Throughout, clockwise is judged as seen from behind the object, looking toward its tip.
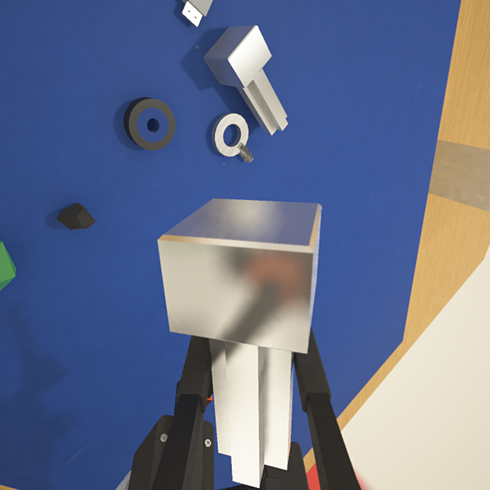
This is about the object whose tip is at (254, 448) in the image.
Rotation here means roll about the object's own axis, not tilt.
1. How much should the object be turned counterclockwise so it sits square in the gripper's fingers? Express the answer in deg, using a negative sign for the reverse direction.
15
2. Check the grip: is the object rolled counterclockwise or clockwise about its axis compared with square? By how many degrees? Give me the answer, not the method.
clockwise, 15°
